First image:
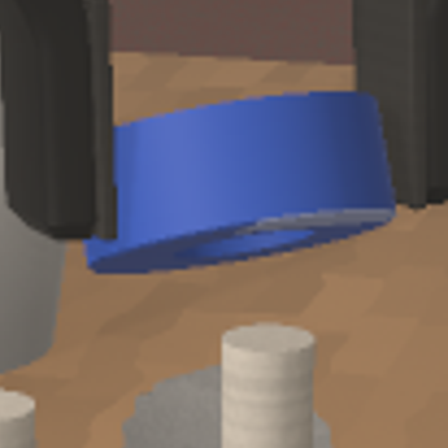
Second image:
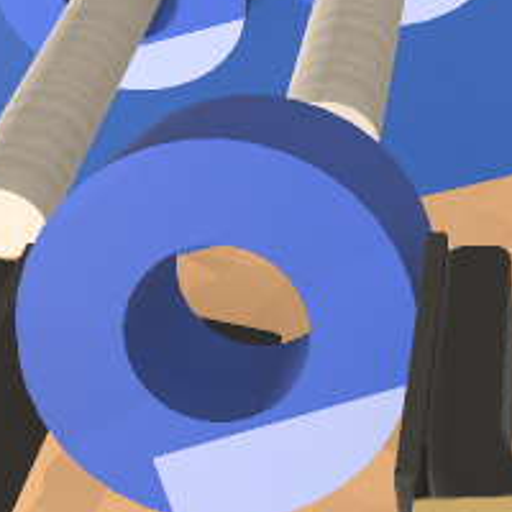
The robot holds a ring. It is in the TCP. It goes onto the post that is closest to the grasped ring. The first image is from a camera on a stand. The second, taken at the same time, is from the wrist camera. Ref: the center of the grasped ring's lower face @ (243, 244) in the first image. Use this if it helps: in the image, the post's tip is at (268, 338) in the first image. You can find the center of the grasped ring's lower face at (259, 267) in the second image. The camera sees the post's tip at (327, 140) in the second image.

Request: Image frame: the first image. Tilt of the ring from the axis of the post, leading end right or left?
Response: Right
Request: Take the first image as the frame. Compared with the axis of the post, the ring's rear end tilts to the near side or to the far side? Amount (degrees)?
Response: Far side, 22 degrees
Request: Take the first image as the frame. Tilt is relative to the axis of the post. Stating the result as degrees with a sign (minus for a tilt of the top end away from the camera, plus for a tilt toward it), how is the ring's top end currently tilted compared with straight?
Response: -22°
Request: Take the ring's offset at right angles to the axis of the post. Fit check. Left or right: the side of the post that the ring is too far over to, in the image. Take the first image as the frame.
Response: Left
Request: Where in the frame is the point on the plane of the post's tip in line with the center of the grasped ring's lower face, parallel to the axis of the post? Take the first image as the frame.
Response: (242, 354)
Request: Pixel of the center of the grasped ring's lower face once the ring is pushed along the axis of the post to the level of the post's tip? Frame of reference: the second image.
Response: (285, 172)
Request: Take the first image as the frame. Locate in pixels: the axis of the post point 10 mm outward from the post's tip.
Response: (269, 241)
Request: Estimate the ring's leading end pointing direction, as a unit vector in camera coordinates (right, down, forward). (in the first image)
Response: [0.17, 0.98, -0.02]
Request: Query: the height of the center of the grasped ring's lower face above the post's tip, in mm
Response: 11.1 mm
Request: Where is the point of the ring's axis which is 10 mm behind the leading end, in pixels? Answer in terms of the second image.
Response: (222, 324)
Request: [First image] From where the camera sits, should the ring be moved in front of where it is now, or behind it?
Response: behind
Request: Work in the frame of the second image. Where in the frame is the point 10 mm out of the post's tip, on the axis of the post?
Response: (307, 223)
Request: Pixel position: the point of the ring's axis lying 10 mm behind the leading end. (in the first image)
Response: (225, 142)
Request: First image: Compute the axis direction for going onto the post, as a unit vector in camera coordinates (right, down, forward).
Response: [-0.02, 0.94, 0.34]
